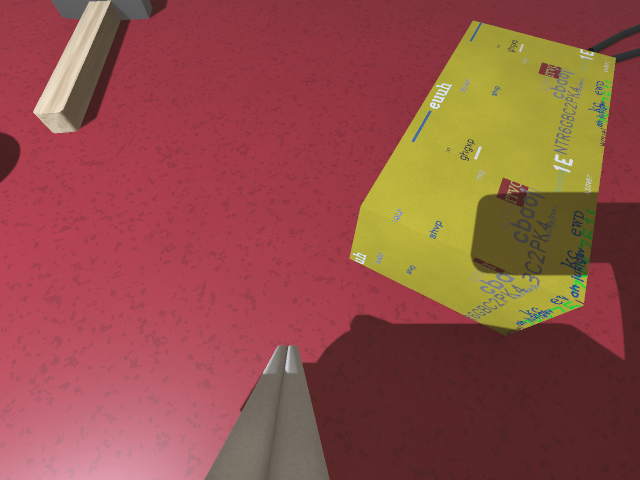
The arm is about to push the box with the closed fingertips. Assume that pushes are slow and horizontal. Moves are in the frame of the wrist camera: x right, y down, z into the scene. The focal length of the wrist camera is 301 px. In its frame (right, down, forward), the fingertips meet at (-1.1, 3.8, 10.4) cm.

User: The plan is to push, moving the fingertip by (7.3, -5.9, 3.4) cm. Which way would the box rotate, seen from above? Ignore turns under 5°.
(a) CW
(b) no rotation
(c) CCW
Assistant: b

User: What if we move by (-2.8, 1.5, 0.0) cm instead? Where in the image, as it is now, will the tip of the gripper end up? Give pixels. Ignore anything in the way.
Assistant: (206, 394)

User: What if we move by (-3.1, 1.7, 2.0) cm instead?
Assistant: (218, 373)

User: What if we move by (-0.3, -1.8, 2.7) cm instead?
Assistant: (288, 285)

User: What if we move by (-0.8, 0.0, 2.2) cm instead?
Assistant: (273, 330)

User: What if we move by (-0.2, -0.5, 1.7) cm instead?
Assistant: (288, 322)

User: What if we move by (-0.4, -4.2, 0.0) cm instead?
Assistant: (277, 227)

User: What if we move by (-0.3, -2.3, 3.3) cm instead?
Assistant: (290, 272)
